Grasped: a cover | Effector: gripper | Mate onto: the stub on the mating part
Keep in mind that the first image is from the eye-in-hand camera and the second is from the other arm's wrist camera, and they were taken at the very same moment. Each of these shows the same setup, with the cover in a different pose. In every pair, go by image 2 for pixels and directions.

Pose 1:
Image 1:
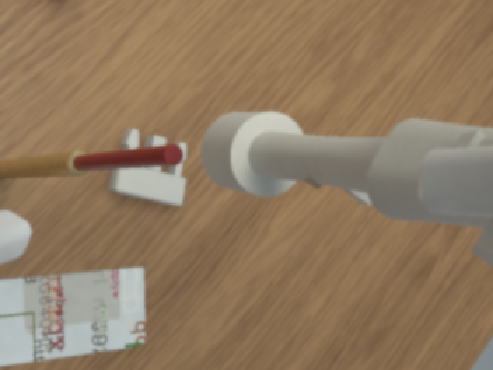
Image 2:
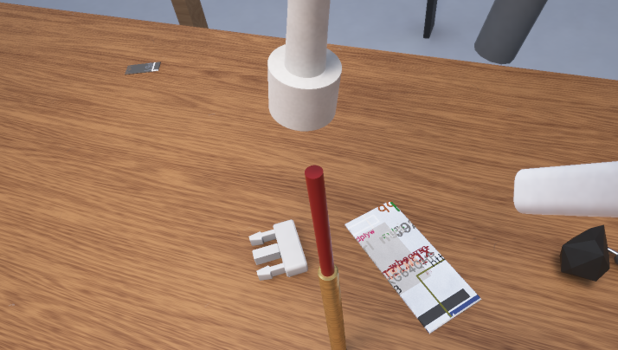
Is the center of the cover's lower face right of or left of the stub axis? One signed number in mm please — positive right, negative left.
-0.6

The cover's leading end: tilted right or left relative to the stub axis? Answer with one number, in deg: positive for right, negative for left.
-9
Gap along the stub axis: 21.2 mm

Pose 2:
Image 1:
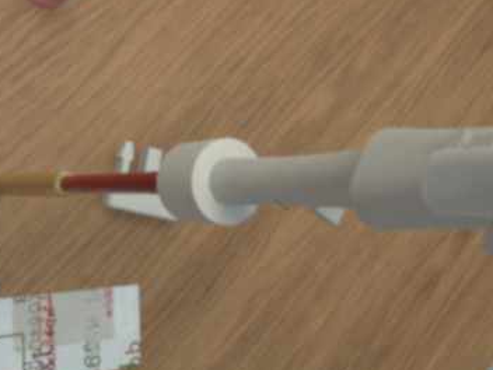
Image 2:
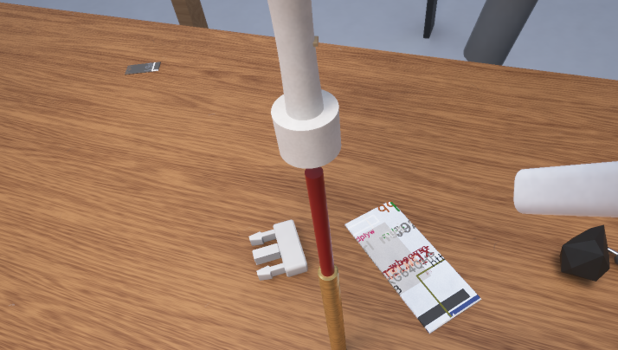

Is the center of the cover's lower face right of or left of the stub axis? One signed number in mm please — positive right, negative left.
0.0

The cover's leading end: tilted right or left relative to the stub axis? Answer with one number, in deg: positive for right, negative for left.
0
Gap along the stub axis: 9.6 mm

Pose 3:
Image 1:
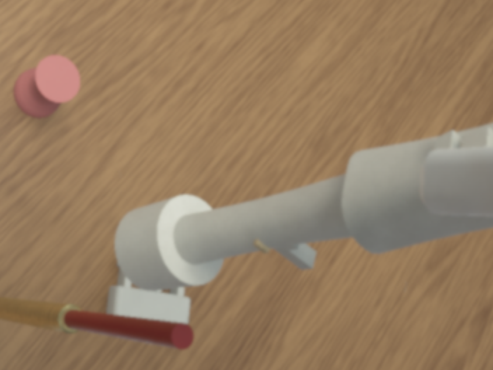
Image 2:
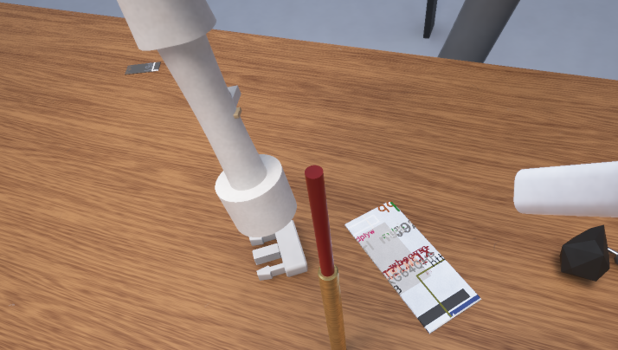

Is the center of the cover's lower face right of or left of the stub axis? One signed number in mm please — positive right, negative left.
-14.8

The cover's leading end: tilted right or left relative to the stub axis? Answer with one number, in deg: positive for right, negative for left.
8
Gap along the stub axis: 1.6 mm
